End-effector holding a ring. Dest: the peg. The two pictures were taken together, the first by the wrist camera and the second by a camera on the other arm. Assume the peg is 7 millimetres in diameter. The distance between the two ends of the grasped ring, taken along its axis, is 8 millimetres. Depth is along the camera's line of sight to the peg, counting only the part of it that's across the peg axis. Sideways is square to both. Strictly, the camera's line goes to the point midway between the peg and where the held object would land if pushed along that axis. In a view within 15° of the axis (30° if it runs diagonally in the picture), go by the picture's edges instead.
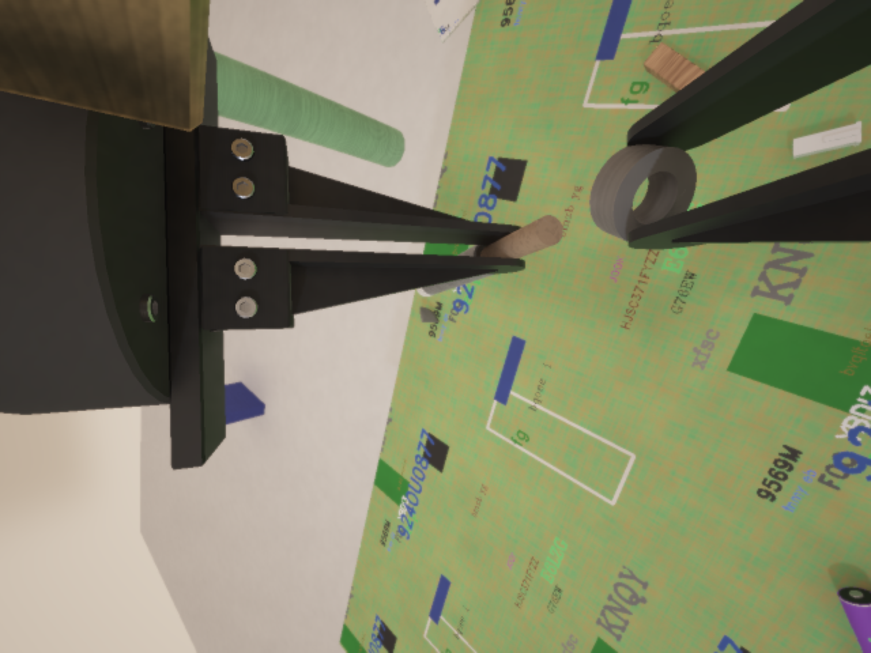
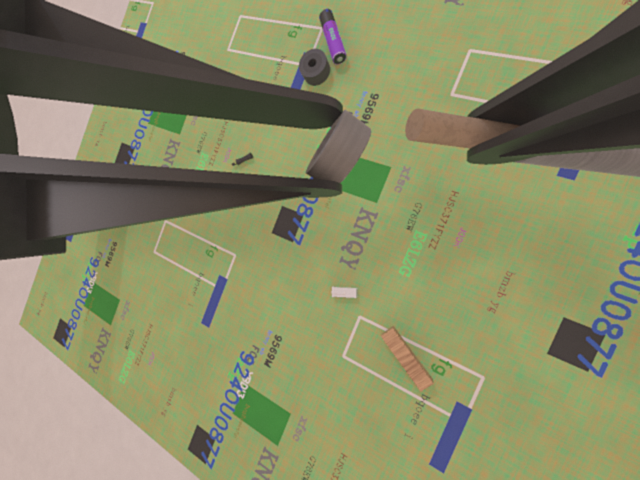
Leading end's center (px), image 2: (349,160)
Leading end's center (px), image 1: (627,191)
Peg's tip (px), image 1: (549,230)
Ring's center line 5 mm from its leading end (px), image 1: (644,195)
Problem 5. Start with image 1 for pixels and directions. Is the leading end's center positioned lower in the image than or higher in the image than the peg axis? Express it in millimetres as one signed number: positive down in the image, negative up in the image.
-1
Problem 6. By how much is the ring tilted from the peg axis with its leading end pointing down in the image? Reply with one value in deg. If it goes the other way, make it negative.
-26.7
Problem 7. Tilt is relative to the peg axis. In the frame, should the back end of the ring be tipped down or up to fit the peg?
up
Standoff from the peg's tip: 11 mm
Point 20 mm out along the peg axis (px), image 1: (611,202)
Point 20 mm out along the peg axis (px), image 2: (332,112)
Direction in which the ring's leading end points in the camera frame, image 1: [-0.26, -0.48, 0.84]
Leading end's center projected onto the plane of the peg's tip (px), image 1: (592,207)
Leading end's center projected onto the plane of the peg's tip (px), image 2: (387,163)
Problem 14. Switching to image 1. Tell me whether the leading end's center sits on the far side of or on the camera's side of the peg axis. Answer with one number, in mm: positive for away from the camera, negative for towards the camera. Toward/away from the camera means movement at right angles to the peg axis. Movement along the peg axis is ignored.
13
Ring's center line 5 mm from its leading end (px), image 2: (333,149)
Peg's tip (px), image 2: (414,124)
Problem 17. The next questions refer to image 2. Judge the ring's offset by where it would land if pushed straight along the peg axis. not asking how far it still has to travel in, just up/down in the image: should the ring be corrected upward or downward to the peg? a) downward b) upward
b
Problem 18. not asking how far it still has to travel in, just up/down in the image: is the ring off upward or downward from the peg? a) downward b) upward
a
